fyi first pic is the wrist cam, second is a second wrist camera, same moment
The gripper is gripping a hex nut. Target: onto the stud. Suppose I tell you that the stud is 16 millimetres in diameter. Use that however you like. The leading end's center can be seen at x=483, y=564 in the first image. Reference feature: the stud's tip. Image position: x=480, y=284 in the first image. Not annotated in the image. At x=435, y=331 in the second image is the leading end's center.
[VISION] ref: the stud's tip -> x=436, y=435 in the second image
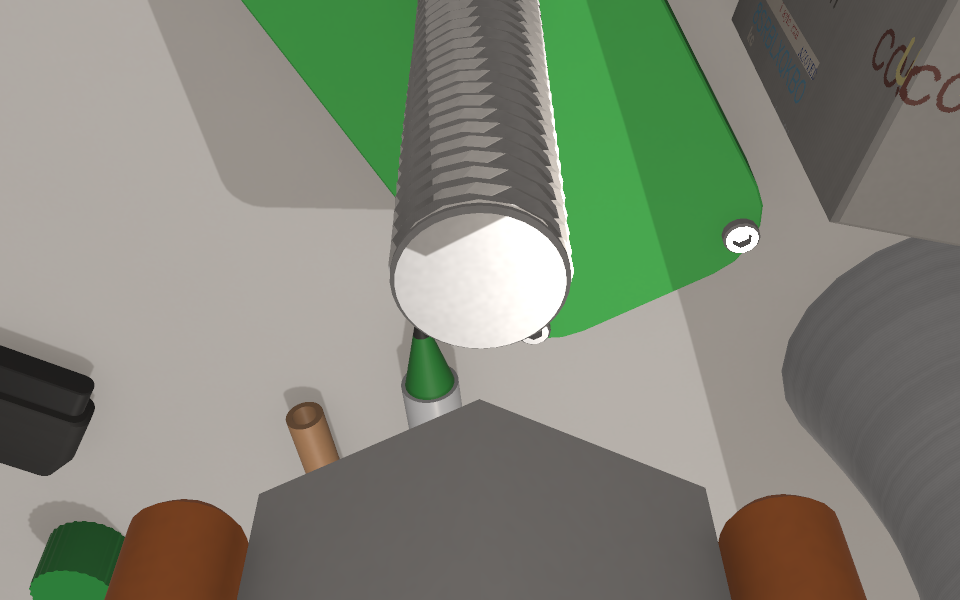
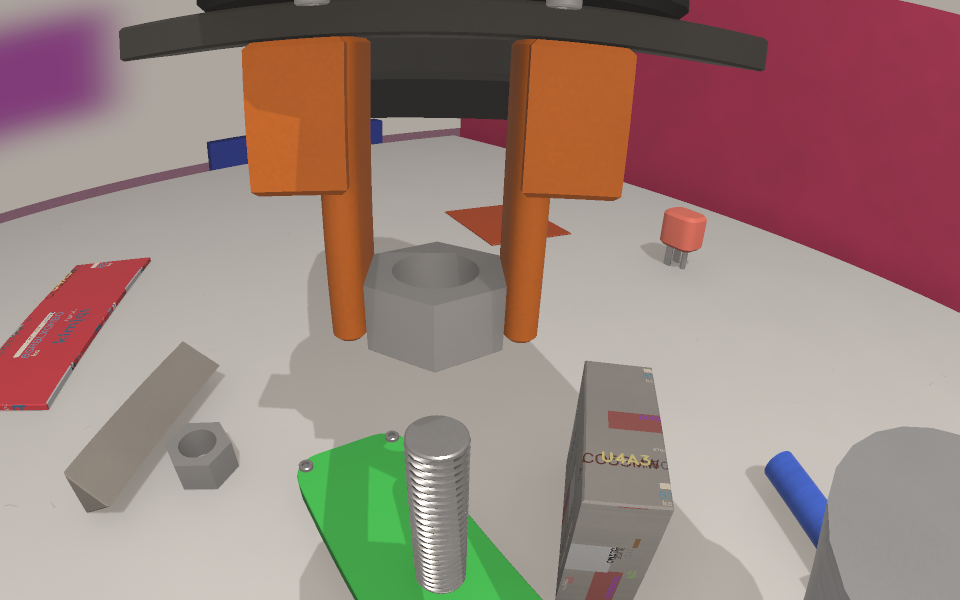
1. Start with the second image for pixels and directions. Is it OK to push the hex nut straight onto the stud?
Yes. It's lined up and straight, so slide it straight on.
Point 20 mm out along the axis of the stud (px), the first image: x=482, y=465
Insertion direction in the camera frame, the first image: [0.00, -0.63, 0.78]
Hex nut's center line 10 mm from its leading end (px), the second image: x=435, y=286
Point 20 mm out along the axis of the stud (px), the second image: x=435, y=364
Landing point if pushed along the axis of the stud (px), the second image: x=437, y=435
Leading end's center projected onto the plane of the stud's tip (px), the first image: x=480, y=284
